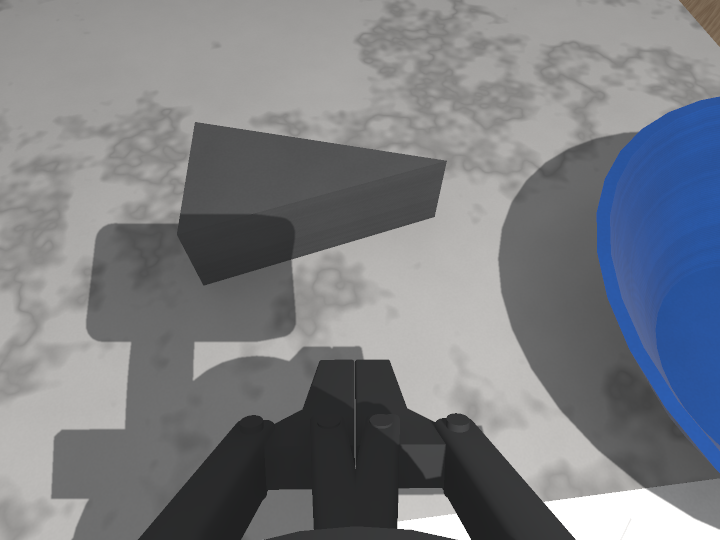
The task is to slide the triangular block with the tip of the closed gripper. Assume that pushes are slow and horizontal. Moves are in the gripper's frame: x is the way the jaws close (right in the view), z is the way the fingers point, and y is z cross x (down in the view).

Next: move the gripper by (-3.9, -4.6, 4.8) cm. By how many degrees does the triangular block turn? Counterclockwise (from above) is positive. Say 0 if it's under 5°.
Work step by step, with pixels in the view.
The push goes from (354, 375) to (242, 192).
In the view, it goes mostly up.
The center of mass is at (280, 199). Projected to the push's height, it's at (276, 179).
The push's line passes left of the center of mass.
Pushing up, left of the center of mass, turns it clockwise.
Answer: -24

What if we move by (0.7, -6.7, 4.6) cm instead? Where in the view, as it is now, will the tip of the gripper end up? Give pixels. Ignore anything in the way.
(373, 130)
